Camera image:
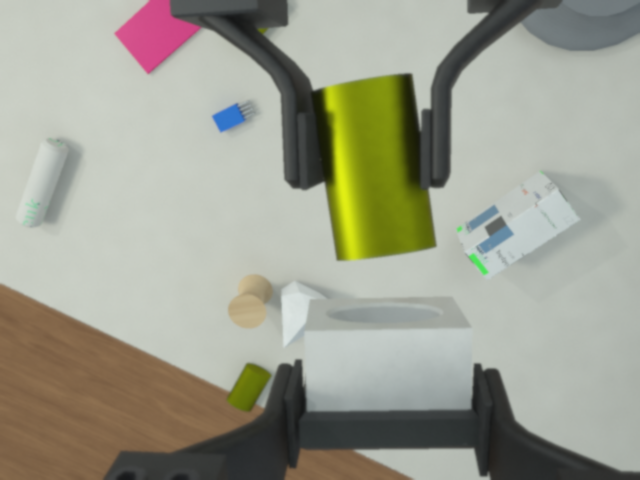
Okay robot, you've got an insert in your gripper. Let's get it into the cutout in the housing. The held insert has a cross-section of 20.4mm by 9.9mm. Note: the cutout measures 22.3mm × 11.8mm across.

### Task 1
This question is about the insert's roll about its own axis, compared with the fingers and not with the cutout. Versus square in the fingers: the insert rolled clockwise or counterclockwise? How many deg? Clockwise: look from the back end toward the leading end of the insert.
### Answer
5.7° counterclockwise
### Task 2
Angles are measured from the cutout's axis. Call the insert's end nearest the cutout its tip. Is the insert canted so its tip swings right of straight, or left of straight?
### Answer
Right
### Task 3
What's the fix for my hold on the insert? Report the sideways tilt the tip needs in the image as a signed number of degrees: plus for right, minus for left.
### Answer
-7.7°
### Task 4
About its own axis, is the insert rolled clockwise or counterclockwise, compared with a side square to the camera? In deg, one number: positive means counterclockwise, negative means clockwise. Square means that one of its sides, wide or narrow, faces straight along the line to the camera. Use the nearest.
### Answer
-2.5
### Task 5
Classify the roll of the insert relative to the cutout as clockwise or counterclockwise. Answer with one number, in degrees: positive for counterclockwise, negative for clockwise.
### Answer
-5.2
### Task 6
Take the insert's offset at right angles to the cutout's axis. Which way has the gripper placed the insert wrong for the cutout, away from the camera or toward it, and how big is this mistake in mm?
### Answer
Away from the camera, 3 mm.
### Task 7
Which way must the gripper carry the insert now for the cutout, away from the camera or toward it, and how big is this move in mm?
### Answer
Toward the camera, 3 mm.
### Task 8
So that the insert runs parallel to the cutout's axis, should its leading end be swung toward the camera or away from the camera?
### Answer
Away
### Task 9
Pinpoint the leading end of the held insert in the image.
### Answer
x=386, y=253
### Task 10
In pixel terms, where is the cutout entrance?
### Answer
x=384, y=312
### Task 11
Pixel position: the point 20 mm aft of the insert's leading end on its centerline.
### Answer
x=371, y=154
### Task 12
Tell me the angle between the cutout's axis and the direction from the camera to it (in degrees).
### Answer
71.9
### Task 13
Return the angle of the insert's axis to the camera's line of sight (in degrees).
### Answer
82.9
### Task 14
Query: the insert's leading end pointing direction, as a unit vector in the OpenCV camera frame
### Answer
[0.15, 0.98, 0.09]
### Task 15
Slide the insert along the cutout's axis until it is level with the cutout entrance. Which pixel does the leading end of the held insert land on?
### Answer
x=386, y=308
